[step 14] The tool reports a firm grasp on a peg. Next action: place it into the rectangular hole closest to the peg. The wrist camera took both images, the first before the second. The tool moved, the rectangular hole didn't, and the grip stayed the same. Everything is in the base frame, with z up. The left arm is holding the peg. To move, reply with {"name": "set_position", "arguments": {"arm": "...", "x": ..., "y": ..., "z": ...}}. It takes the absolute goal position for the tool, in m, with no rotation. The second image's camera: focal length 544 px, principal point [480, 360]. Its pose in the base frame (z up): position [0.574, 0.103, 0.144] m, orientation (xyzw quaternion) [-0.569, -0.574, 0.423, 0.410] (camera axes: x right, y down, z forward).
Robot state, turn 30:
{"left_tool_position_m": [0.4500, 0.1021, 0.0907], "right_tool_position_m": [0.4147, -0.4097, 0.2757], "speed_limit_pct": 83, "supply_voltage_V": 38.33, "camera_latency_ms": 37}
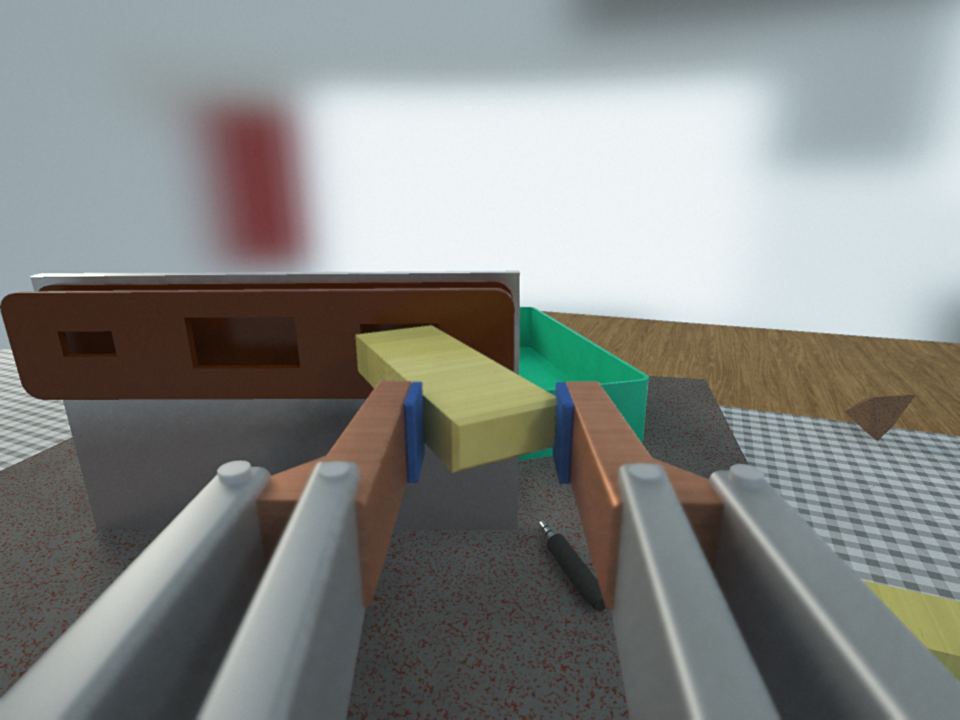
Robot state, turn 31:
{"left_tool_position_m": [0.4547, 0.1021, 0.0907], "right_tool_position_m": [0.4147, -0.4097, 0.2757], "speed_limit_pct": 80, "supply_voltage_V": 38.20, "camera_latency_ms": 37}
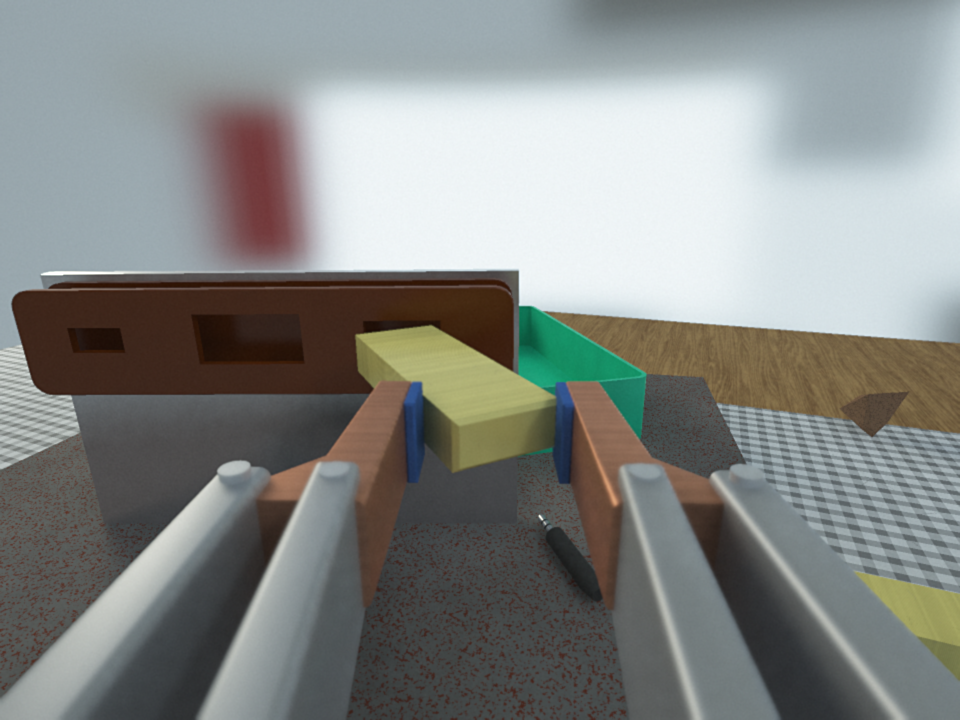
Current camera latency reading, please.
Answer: 37 ms
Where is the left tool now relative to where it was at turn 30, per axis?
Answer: [0.0047, 0.0000, 0.0000]
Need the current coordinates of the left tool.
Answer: [0.4547, 0.1021, 0.0907]
